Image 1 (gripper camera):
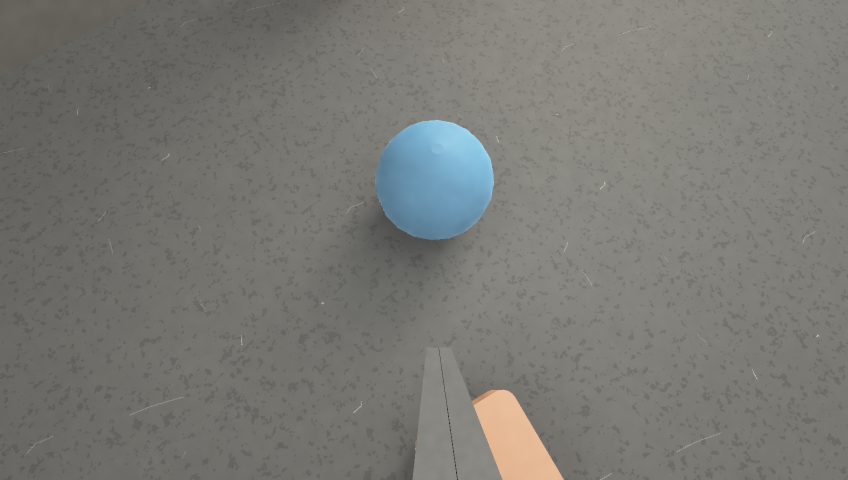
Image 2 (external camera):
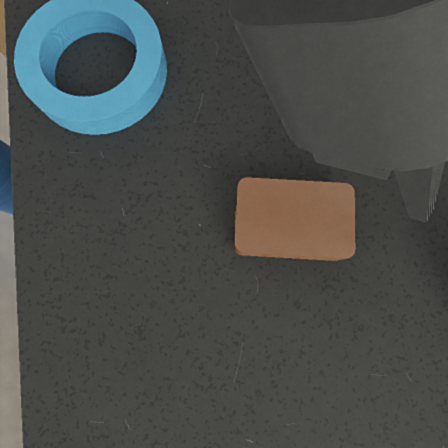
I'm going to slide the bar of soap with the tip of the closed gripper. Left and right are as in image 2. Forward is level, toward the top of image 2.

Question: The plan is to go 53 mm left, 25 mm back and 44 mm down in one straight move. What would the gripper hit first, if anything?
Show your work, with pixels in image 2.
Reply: Path of the gripper's tip: (421, 214) to (315, 261)
Height above the table: 58 mm to 14 mm
After 52 mm, a finger hits the bar of soap at (336, 247).
Answer: The bar of soap
